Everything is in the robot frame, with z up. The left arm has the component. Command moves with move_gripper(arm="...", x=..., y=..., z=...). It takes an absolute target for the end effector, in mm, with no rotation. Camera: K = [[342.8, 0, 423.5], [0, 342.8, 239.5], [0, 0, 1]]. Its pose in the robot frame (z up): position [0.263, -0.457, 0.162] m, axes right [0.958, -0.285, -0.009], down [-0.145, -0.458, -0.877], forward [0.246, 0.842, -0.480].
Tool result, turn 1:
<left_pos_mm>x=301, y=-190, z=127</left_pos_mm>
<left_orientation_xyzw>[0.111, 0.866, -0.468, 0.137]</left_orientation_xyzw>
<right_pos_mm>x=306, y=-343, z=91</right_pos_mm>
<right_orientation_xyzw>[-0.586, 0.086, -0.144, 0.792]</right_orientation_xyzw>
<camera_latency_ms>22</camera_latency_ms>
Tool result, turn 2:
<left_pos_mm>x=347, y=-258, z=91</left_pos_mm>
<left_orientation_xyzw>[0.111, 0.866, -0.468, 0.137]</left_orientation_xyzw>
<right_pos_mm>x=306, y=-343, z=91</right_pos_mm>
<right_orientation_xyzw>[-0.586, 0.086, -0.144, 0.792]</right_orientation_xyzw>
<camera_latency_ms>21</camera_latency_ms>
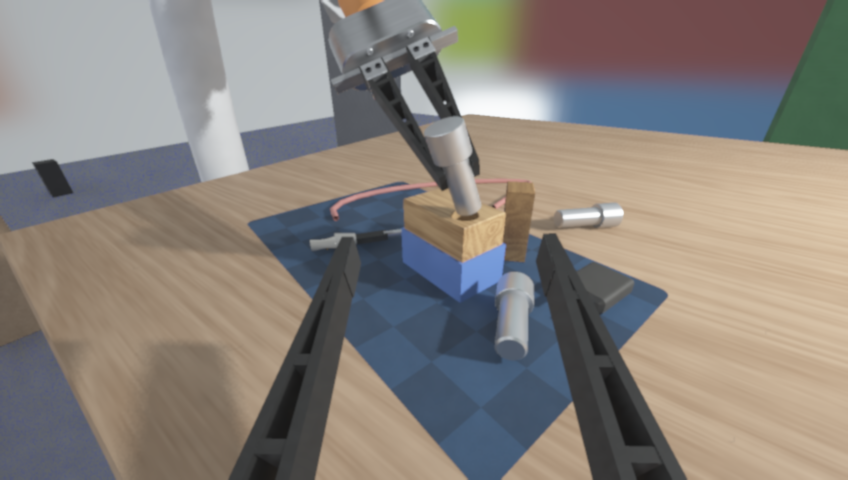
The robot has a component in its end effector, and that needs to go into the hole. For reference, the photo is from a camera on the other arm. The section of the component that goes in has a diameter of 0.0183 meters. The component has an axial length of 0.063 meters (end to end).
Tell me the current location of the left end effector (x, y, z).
x=347, y=-258, z=91
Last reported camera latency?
21 ms
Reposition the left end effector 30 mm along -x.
move_gripper(arm="left", x=317, y=-258, z=91)
